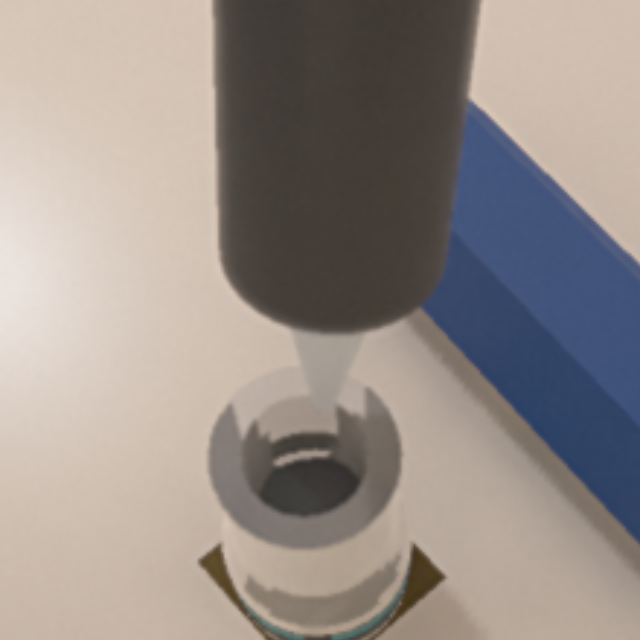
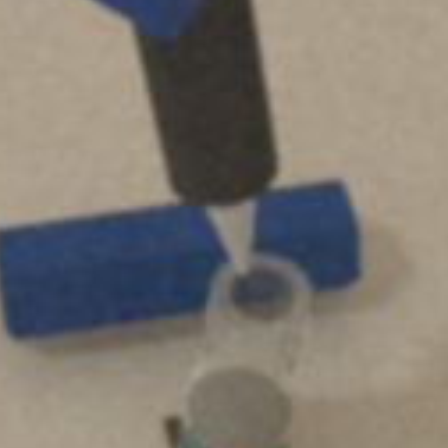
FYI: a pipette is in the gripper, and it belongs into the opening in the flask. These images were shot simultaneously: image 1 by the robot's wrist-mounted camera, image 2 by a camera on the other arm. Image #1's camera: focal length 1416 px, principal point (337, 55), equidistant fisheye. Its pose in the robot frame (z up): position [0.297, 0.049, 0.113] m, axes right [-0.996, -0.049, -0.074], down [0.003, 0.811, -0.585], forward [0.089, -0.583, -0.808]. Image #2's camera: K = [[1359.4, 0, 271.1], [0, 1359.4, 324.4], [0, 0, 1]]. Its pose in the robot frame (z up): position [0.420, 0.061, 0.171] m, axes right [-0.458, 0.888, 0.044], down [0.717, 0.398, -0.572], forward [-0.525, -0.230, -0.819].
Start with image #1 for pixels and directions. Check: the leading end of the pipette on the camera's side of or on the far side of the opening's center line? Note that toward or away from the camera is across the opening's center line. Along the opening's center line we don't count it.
far side
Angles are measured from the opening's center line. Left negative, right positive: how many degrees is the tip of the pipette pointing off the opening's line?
-5°
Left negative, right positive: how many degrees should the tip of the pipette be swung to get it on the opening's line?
5°
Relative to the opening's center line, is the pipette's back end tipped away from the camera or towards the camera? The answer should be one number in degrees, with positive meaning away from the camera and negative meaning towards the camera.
+18
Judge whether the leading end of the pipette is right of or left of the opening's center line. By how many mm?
right, 2.0 mm
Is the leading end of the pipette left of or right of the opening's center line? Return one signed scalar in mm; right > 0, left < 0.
+2.0
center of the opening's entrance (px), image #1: (304, 455)
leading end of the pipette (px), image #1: (323, 402)
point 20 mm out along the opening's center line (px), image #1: (292, 374)
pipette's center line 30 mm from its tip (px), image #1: (339, 130)
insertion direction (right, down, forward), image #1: [0.02, 0.53, 0.85]
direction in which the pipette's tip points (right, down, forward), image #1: [-0.04, 0.77, 0.64]
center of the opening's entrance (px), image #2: (262, 293)
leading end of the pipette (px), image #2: (243, 270)
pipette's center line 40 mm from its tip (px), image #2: (198, 43)
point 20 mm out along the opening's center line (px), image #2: (279, 207)
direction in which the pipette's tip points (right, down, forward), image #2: [0.14, 0.72, 0.68]
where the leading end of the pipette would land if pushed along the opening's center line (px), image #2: (242, 276)
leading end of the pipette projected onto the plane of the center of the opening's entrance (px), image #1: (324, 408)
